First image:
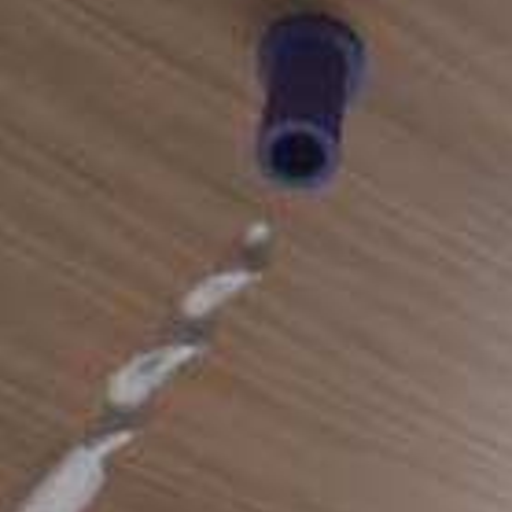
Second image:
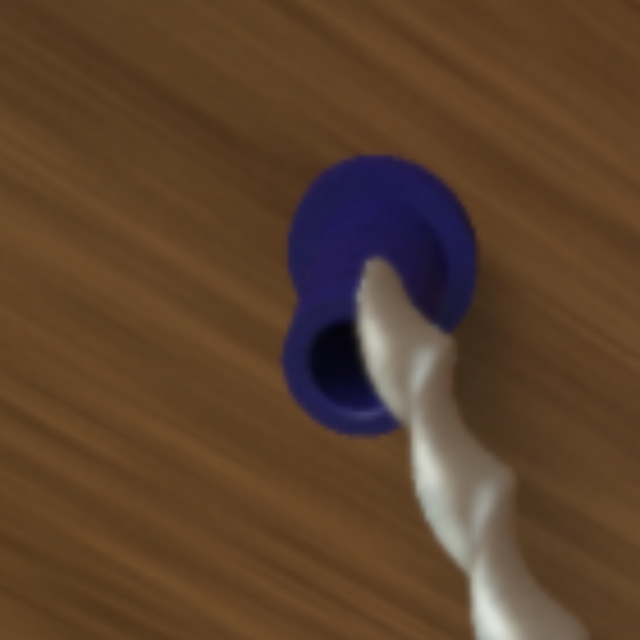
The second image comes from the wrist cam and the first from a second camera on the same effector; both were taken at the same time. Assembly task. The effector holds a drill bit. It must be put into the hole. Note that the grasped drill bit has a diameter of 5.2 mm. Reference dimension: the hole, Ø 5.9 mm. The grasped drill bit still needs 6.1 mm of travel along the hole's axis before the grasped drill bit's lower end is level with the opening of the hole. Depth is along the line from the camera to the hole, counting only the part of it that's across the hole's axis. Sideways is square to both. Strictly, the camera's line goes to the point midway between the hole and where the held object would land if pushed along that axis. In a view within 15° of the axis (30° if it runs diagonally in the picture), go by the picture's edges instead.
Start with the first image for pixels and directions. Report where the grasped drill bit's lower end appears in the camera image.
(262, 241)
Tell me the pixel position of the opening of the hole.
(296, 156)
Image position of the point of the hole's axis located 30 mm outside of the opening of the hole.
(267, 364)
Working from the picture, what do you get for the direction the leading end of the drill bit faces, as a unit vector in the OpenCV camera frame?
[0.28, -0.38, 0.88]
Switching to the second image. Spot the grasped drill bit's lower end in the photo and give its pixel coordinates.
(386, 297)
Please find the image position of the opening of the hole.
(355, 368)
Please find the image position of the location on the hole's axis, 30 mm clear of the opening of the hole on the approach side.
(293, 610)
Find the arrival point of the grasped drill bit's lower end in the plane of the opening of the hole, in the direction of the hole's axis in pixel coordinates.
(395, 259)
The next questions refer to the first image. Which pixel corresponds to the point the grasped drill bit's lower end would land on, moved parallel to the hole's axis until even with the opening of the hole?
(268, 206)
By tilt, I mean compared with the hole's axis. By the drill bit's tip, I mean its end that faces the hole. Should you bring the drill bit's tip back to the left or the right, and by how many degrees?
The left, 18°
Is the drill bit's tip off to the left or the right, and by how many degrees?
The right, 18°
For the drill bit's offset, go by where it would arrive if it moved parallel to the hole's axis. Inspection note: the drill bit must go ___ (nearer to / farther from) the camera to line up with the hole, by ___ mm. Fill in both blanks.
Nearer to, 7.3 mm
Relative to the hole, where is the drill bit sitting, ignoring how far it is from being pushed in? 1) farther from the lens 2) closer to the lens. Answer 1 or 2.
1
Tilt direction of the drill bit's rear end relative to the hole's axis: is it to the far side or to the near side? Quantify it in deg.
Near side, 7°
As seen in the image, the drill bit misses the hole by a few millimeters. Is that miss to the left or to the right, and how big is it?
To the left, 2.1 mm
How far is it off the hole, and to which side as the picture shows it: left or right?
2.1 mm to the left
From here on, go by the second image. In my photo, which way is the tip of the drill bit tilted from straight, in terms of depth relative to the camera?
Toward the camera
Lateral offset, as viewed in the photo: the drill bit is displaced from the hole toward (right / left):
Right
